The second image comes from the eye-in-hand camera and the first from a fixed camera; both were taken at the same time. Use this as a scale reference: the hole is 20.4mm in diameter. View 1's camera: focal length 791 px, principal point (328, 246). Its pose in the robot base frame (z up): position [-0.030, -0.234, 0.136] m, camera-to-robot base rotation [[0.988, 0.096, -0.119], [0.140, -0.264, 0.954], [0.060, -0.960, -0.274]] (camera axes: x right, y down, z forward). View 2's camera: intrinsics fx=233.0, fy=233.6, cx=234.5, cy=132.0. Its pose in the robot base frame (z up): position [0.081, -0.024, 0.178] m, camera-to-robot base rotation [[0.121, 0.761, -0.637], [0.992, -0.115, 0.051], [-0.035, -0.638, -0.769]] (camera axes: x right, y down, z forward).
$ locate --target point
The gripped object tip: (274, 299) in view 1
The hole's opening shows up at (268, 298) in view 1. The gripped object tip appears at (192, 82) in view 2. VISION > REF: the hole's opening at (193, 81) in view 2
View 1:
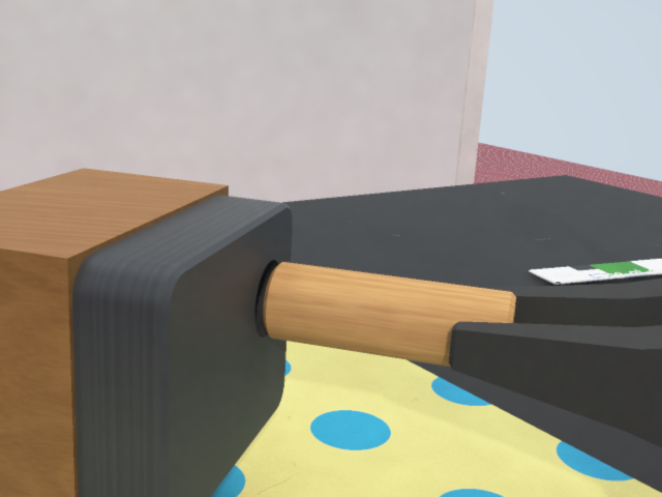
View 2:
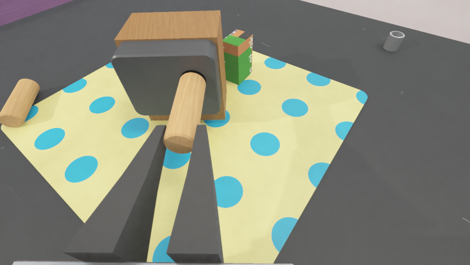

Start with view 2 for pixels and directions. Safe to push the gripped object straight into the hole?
Yes. It's lined up and straight, so guide it straight in.
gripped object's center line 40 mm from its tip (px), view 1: (427, 321)
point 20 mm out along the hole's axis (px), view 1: (342, 310)
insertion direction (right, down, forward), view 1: [-0.96, -0.13, 0.25]
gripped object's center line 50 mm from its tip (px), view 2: (182, 131)
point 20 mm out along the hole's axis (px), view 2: (189, 98)
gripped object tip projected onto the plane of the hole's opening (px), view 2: (193, 81)
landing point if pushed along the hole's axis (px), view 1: (268, 298)
